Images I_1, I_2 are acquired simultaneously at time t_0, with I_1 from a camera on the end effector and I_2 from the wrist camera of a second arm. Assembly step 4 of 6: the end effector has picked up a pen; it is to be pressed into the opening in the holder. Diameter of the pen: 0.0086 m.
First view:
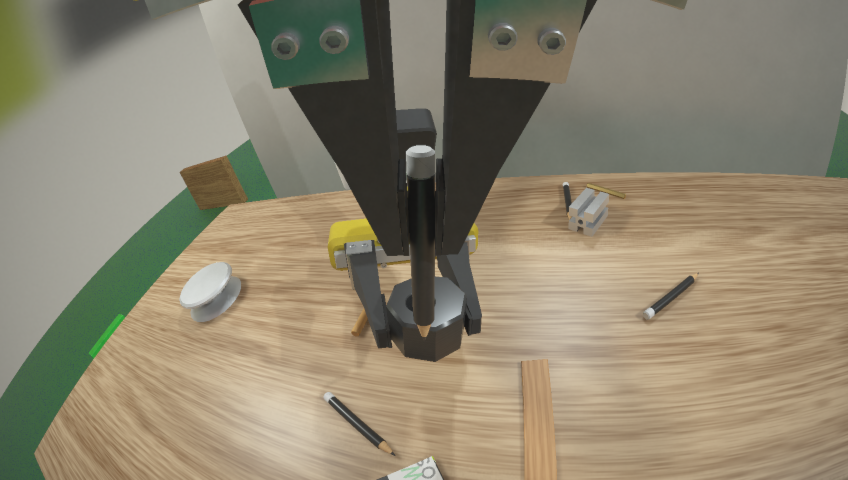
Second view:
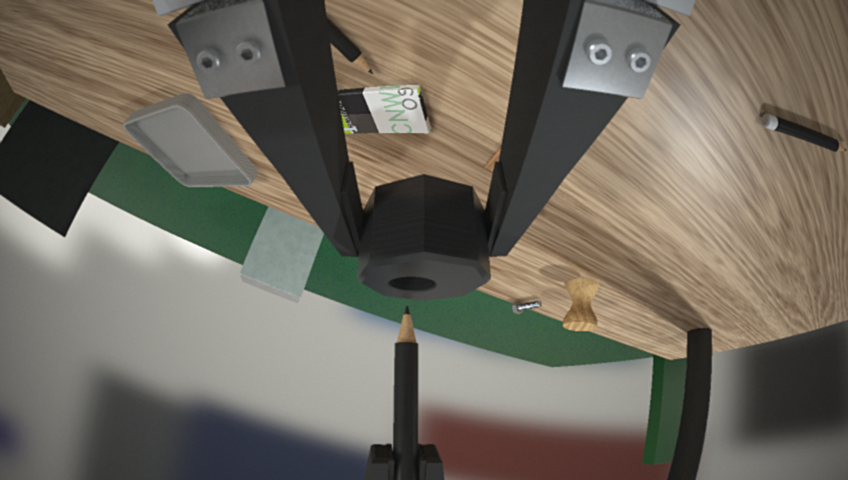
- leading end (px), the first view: [424, 339]
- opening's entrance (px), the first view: [420, 301]
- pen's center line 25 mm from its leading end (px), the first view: [423, 299]
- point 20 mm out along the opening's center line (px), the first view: [419, 269]
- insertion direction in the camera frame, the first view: [0.01, 0.82, 0.57]
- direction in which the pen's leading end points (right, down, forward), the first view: [0.01, 0.82, 0.57]
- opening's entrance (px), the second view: [412, 285]
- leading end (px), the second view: [407, 306]
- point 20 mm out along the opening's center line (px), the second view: [411, 350]
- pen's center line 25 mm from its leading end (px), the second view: [406, 374]
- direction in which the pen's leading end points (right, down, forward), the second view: [0.00, -0.90, 0.43]
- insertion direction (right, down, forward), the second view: [0.00, -0.90, 0.43]
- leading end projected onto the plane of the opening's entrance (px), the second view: [407, 305]
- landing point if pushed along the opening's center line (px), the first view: [424, 340]
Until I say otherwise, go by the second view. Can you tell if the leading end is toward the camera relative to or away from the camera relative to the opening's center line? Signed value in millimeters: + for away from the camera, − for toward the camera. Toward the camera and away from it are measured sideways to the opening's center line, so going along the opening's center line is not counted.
23.9
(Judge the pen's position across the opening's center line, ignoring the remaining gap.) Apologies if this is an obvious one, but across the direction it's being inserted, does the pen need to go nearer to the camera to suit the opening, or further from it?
nearer
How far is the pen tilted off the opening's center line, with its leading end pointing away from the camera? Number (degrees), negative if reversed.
0
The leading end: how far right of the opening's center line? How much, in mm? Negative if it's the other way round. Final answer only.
-1.5
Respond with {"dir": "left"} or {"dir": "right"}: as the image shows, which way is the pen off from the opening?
{"dir": "left"}
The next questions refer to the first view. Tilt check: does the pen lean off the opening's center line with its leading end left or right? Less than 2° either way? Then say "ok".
ok
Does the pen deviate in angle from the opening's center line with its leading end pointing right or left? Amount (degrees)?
0°
